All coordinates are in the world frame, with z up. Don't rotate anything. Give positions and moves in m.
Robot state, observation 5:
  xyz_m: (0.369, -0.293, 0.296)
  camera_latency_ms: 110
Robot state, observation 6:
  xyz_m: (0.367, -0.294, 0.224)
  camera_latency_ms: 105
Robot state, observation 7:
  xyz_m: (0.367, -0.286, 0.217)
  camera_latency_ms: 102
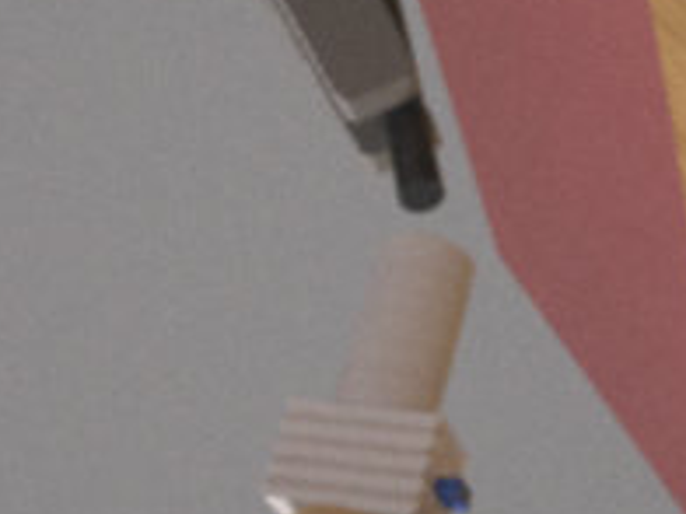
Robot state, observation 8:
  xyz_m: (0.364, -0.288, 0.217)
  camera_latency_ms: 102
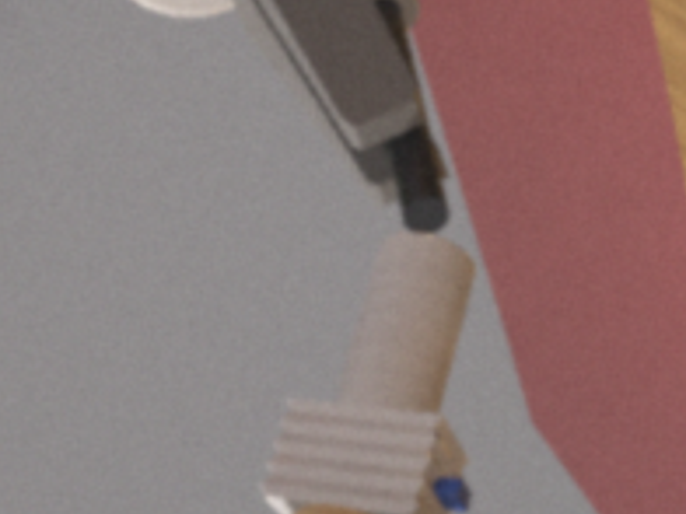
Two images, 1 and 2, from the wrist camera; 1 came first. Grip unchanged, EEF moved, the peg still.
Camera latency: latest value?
102 ms
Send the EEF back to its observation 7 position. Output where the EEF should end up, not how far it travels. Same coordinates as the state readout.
(0.367, -0.286, 0.217)
